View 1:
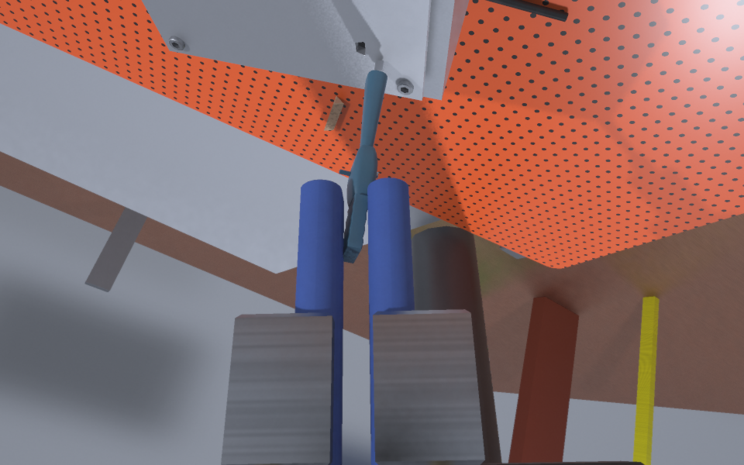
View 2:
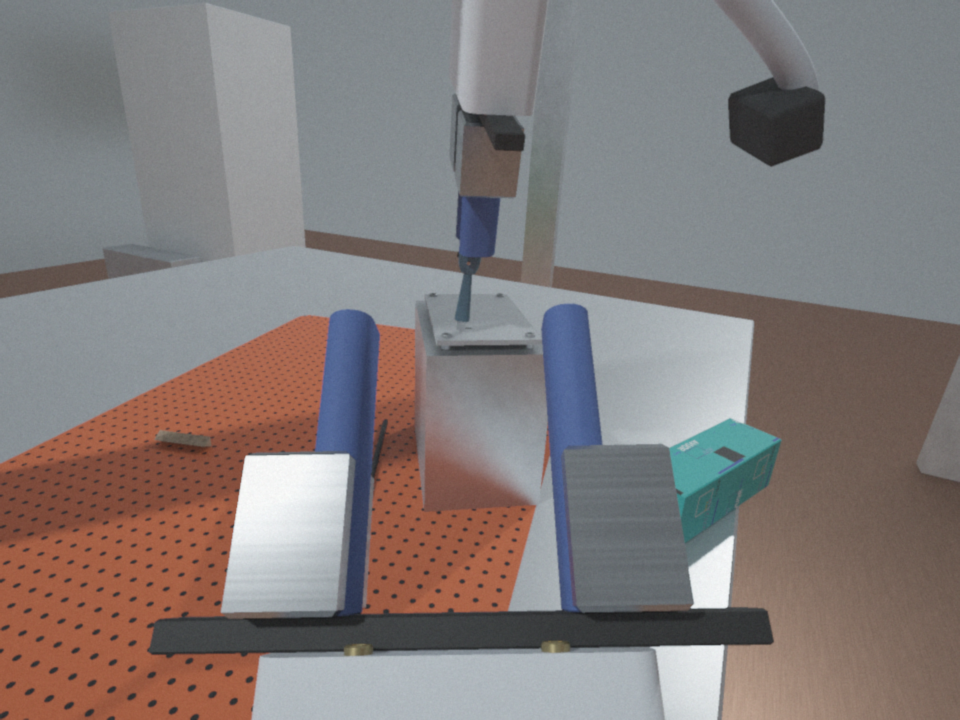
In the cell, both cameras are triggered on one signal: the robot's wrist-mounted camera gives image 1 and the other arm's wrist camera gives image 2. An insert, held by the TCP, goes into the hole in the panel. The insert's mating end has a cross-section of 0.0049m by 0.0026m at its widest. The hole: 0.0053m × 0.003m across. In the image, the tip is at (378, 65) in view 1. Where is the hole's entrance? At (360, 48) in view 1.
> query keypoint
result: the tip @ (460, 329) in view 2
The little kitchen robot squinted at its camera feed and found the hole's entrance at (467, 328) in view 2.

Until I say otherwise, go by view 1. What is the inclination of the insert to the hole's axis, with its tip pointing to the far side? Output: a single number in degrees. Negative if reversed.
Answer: 6

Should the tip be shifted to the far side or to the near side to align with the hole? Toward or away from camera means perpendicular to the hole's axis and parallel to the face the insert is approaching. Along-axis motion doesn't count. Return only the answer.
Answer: near side

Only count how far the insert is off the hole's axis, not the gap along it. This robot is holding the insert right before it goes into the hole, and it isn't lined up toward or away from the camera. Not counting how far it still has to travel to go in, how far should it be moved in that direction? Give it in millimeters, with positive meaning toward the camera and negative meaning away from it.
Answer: +2.5 mm

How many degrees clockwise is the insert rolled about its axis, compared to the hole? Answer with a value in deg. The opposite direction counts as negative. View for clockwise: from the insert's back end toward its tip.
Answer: 16

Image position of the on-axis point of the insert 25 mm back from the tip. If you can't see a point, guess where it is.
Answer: (368, 130)

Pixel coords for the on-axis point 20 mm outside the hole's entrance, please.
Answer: (340, 101)

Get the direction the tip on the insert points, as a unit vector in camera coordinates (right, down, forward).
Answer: [0.11, -0.88, 0.46]

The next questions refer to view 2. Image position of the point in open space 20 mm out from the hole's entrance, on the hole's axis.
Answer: (468, 292)

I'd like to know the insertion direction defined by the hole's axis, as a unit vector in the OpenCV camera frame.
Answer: [-0.05, 0.93, 0.36]

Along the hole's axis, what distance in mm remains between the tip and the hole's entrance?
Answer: 1.2 mm

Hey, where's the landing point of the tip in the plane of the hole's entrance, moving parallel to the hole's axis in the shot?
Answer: (460, 331)

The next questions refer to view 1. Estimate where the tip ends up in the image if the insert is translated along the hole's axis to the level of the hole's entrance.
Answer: (379, 62)

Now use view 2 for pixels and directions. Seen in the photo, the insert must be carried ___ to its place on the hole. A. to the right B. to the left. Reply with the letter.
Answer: A
